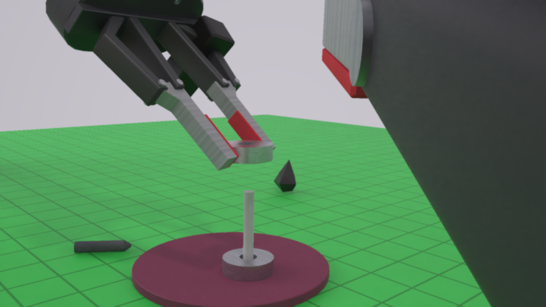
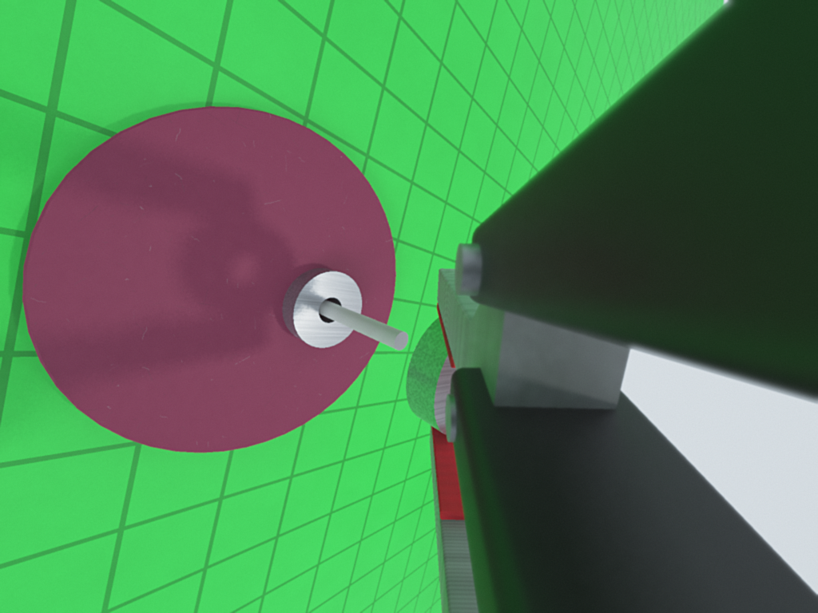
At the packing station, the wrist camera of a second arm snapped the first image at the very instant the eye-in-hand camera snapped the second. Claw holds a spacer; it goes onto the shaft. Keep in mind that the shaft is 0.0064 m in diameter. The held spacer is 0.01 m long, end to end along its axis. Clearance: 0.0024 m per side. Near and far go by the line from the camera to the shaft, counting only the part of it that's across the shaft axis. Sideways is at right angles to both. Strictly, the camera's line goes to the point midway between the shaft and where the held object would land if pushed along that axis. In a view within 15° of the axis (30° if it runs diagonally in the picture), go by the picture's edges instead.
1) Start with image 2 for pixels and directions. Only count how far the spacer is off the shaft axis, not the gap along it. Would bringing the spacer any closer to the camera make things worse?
Yes
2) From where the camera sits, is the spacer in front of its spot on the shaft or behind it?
in front
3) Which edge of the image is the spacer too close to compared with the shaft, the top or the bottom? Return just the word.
bottom
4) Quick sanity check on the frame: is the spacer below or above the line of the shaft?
Below
